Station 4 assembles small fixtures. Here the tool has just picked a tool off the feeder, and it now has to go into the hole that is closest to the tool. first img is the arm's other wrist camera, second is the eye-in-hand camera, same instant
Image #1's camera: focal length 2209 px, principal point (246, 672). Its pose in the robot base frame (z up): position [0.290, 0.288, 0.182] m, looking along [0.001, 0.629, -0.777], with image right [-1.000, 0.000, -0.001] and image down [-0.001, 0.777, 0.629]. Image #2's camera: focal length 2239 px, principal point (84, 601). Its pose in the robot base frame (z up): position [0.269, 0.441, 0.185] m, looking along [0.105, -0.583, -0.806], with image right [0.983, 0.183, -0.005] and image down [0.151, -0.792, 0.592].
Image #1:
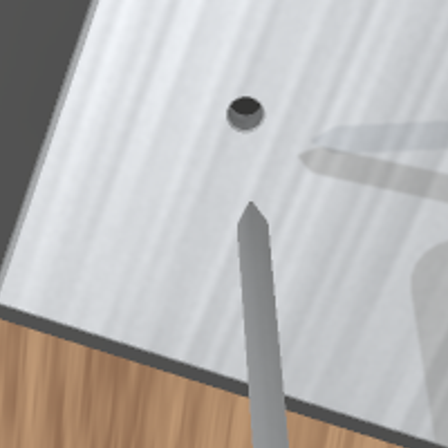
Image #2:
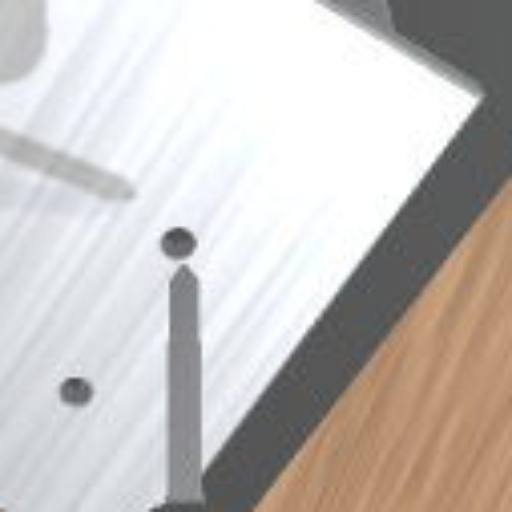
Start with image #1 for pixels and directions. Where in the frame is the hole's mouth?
(245, 114)
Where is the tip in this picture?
(250, 203)
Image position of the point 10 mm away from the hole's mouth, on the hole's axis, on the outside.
(245, 174)
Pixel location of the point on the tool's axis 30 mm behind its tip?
(270, 441)
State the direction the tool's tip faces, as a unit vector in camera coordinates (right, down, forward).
[-0.04, -0.66, 0.75]
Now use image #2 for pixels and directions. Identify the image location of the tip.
(184, 265)
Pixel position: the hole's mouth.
(178, 244)
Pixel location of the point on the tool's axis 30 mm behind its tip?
(184, 462)
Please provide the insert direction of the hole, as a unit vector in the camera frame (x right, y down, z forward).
[0.01, -0.59, 0.81]
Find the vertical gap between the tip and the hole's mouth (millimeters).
9 mm
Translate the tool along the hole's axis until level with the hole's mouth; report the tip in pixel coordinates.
(180, 211)
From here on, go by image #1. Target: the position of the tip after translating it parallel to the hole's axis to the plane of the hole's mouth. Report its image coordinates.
(250, 149)
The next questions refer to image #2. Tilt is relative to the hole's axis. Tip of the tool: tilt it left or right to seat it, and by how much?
Left by 2°
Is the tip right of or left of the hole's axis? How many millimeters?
0 mm
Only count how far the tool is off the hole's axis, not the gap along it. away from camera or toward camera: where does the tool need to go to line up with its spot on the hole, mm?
away from camera, 3 mm
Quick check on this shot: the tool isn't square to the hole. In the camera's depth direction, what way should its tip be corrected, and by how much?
Toward the camera, 3°
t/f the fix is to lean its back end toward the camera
false
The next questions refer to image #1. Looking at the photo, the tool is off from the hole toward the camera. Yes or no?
No
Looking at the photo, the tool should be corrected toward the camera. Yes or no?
Yes
